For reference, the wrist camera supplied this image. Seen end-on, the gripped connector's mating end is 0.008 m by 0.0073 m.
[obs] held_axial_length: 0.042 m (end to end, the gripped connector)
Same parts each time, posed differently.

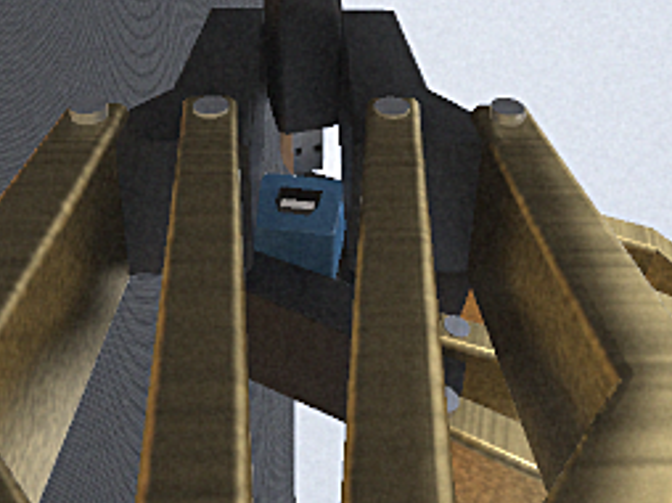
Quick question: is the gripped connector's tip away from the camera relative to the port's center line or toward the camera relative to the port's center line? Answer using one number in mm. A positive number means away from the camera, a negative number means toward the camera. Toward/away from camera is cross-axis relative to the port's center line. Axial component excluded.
0.6
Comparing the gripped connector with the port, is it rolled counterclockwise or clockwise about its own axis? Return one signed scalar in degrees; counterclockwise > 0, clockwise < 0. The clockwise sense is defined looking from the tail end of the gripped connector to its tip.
23.6
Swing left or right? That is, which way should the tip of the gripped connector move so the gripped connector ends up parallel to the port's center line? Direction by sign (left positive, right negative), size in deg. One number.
1.1
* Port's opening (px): (297, 200)
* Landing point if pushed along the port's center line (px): (303, 198)
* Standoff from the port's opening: 9.1 mm

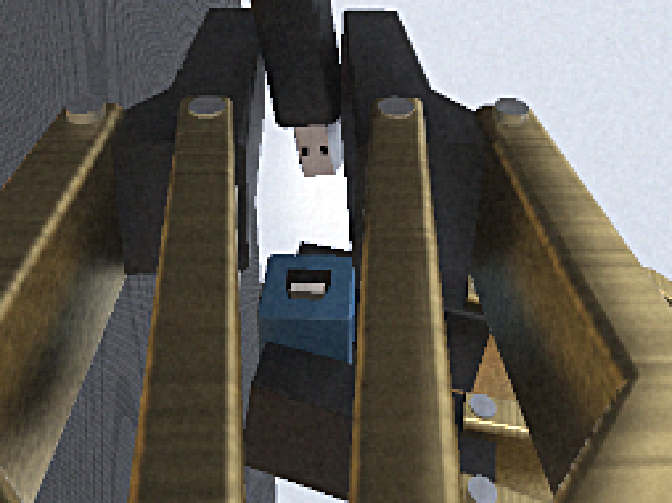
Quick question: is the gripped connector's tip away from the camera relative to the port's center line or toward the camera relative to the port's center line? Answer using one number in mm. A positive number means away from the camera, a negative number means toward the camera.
6.1
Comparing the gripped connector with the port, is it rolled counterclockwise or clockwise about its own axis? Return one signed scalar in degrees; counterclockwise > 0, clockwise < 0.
-3.3
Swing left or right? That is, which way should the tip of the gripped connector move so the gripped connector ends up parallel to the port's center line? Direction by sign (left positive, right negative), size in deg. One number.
8.2
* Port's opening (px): (307, 284)
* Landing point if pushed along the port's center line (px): (323, 260)
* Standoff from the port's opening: 22.4 mm

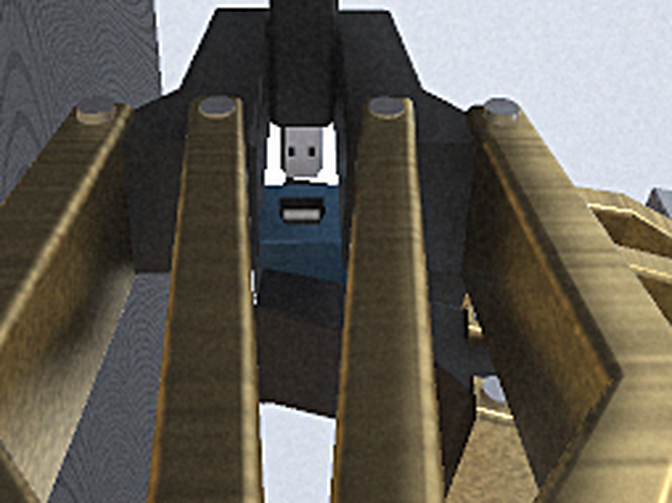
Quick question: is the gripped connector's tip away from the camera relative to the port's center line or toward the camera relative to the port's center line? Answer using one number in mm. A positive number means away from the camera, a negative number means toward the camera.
3.0
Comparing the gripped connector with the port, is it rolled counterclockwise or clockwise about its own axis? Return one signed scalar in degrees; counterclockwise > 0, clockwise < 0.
-0.9
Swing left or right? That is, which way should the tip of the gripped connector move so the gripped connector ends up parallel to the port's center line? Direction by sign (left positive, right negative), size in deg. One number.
0.0
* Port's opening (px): (302, 210)
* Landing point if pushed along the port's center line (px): (301, 200)
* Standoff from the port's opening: 7.8 mm

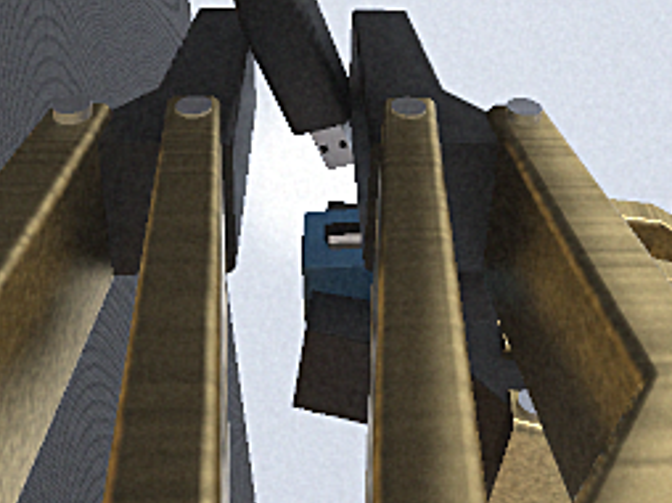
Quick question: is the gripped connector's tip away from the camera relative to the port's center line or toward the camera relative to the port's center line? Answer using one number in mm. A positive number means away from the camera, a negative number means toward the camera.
0.2
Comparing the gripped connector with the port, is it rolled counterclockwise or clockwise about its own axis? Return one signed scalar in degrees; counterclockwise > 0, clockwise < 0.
-2.4
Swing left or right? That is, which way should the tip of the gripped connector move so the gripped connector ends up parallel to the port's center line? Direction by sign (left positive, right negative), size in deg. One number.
16.9
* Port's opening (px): (345, 235)
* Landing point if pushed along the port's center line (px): (345, 234)
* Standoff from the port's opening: 19.4 mm

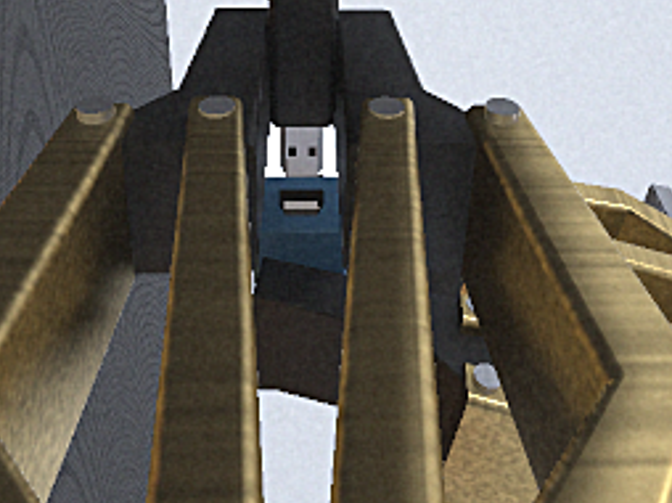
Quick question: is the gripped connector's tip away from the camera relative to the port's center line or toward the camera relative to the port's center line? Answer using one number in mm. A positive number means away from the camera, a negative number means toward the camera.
-0.1
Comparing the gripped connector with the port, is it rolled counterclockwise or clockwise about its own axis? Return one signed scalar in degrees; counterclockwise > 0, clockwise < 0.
0.0
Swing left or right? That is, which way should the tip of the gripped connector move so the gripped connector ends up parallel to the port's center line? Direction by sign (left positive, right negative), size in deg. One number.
0.3
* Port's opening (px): (301, 201)
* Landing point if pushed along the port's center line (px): (301, 202)
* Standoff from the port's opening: 8.4 mm
